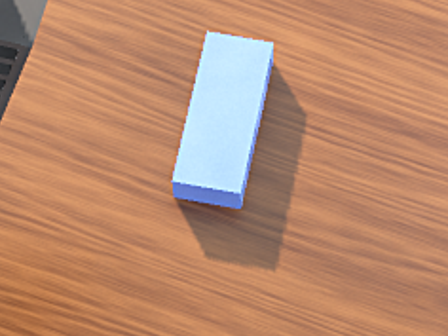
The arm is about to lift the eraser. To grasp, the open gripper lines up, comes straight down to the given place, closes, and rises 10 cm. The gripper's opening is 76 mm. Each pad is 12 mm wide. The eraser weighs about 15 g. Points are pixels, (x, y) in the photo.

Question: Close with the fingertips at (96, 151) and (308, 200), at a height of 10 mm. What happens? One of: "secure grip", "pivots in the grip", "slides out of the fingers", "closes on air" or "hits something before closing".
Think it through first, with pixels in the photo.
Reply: Way in: clear.
The fingers overlap it by 3 mm from their tips.
Width at the pads: 23 mm
Once gripped, the pads press on it head-on.
Weight: about 15 g
Center of mass: (223, 119), 25 mm horizontally from the middle of where it's gripped
The pads can hold that.
Answer: secure grip
